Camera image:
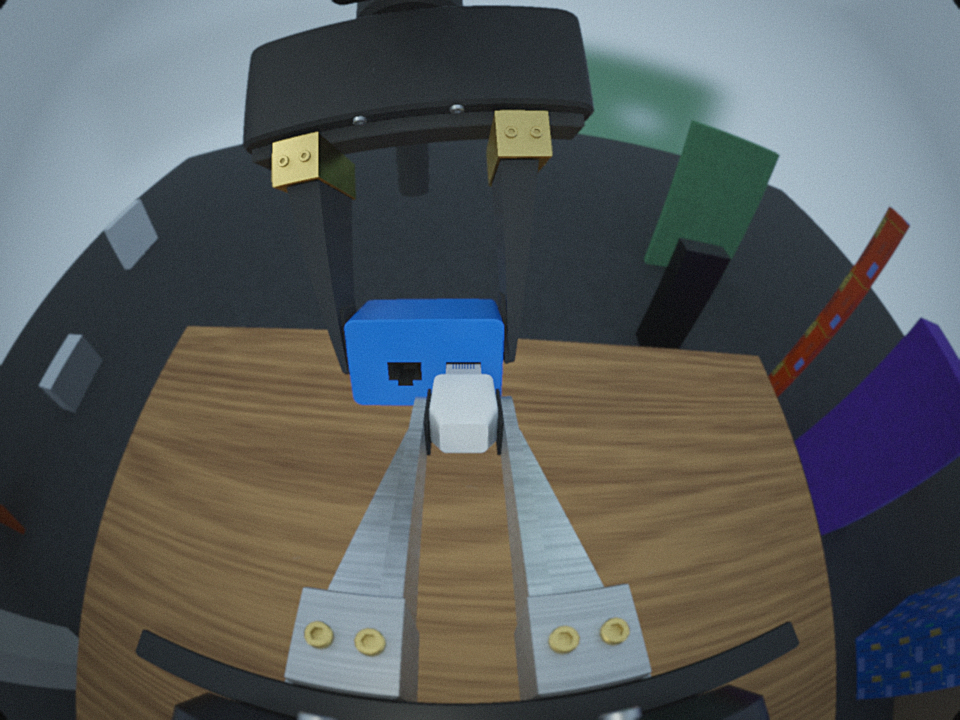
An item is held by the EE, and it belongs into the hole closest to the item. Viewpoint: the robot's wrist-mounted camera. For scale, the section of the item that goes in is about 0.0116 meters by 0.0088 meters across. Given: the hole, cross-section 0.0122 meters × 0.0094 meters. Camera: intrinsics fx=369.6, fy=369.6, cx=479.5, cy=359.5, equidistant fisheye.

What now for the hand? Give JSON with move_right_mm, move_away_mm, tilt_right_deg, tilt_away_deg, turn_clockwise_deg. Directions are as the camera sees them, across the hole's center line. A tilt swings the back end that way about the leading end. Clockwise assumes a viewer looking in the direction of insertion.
{"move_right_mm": 0.0, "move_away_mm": 0.0, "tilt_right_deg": 0, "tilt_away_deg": 0, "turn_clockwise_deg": 0}

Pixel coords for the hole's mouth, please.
[463, 371]

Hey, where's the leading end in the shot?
[463, 372]

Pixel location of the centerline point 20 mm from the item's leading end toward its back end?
[463, 400]

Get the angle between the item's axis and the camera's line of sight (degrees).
25

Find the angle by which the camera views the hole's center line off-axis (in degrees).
25

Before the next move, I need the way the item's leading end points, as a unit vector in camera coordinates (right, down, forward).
[-0.04, -0.39, 0.92]

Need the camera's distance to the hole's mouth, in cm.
13.0 cm

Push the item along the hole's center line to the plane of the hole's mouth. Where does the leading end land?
[463, 371]

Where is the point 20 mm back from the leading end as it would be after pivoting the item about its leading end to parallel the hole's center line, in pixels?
[463, 400]
